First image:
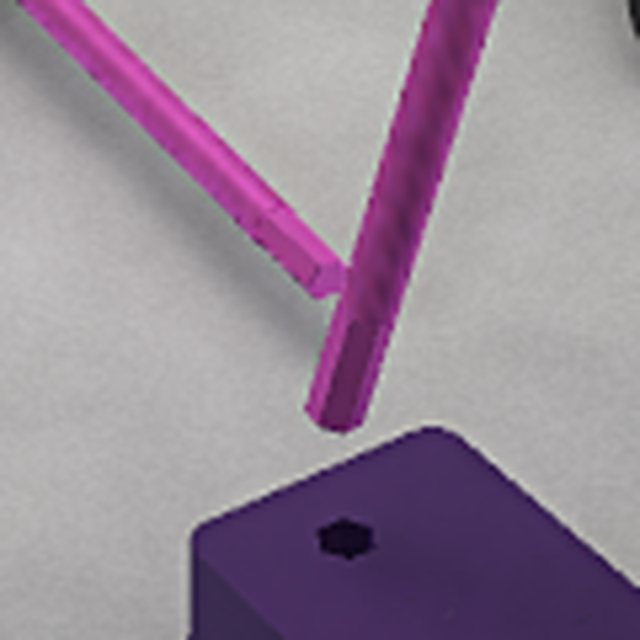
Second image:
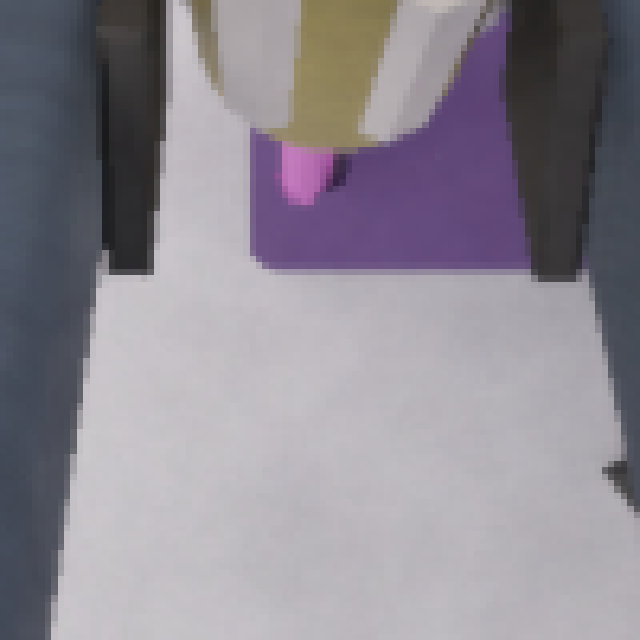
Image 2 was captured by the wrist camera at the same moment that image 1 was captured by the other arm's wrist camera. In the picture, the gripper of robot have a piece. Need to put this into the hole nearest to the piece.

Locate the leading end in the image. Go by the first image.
x=332, y=420
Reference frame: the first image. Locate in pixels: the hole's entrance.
x=346, y=538
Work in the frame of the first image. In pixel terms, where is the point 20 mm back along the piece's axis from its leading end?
x=403, y=194
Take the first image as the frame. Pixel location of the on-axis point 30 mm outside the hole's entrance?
x=365, y=230
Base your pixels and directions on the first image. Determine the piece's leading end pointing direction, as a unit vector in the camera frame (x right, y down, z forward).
[-0.24, 0.79, 0.56]
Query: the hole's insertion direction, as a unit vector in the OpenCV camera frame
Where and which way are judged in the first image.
[-0.02, 0.71, 0.70]
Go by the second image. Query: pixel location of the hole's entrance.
x=326, y=168
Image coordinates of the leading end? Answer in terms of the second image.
x=303, y=182
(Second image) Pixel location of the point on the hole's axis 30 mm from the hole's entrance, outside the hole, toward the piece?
x=335, y=215
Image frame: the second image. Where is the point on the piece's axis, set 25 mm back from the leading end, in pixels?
x=309, y=145
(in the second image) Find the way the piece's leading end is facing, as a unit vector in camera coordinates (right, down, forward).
[0.00, 0.29, 0.96]
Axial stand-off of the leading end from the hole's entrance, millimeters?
10 mm
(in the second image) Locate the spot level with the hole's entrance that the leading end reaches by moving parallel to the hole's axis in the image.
x=301, y=168
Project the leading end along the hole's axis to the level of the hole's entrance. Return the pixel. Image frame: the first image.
x=326, y=521
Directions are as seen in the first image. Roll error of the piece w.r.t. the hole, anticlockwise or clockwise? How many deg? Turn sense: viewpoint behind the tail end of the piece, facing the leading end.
Hard to tell from this view: probably between 12° anticlockwise and 44° anticlockwise. I'd look again from closer, or from another side.
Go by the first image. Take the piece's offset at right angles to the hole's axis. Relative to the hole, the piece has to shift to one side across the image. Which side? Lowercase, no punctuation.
right
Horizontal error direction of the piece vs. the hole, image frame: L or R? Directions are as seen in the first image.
L
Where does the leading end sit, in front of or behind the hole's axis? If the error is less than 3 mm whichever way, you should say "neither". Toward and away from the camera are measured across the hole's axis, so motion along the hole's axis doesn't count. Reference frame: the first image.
neither
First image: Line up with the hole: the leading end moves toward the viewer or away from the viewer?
toward
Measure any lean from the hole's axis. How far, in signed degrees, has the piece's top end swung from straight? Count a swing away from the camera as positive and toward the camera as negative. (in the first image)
+10°
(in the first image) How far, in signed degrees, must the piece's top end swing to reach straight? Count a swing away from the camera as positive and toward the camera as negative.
-10°
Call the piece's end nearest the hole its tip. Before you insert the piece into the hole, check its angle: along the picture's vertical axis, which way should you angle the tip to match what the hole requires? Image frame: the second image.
Up
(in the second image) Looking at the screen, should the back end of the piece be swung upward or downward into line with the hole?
downward
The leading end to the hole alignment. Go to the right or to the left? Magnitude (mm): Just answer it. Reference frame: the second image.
3 mm right
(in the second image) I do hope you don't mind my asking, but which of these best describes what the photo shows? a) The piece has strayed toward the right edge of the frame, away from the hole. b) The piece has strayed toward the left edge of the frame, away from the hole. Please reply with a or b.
b
